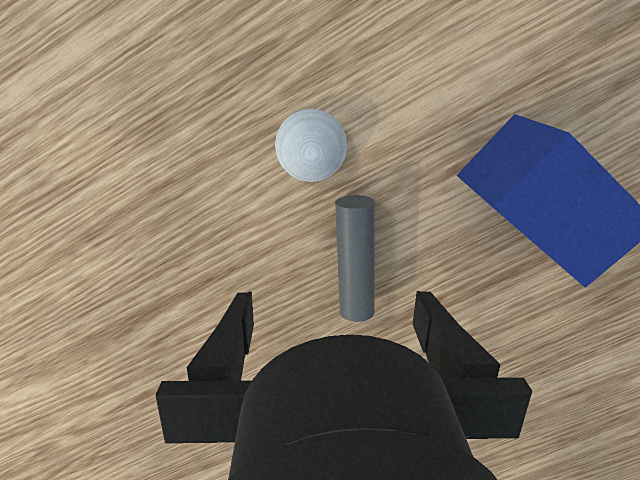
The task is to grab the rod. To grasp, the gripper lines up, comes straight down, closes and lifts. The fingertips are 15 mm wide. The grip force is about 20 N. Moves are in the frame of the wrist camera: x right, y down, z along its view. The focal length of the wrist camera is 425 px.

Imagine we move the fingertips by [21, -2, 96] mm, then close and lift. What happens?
It's held firmly, and lifts cleanly.

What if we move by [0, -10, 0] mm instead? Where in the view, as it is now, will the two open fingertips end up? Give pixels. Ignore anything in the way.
[252, 281] and [414, 280]

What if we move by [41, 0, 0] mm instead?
[362, 308] and [522, 307]

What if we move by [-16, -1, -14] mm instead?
[199, 312] and [377, 310]

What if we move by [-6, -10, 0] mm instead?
[236, 281] and [398, 281]

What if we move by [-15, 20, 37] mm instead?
[232, 339] and [364, 338]

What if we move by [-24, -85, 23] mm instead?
[205, 102] and [347, 103]

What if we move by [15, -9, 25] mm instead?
[296, 278] and [436, 277]

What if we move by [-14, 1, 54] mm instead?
[241, 292] and [362, 292]
